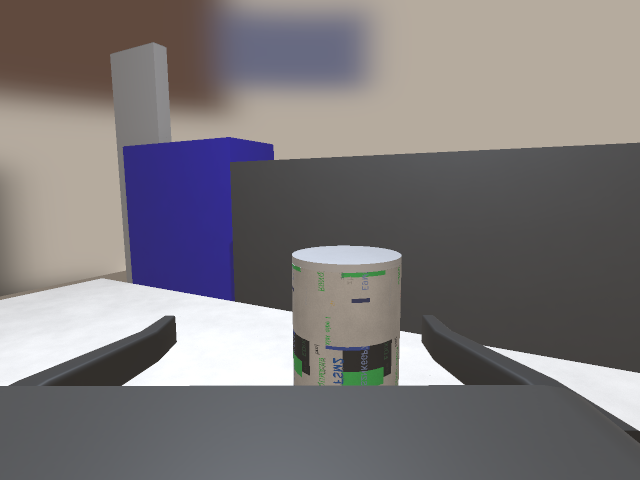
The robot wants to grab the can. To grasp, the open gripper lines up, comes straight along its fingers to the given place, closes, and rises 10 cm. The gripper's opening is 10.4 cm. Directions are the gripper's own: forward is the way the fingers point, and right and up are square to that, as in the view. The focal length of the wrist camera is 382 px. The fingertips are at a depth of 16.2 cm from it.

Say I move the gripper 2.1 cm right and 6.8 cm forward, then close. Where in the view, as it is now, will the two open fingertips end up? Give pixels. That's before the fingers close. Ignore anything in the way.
(254, 287) and (427, 286)

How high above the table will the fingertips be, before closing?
9.6 cm

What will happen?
A finger catches its edge, and pushes it aside.

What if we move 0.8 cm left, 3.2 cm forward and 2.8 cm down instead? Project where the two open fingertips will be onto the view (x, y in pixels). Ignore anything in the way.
(186, 358) and (388, 358)

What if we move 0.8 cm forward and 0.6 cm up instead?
(182, 310) and (418, 310)
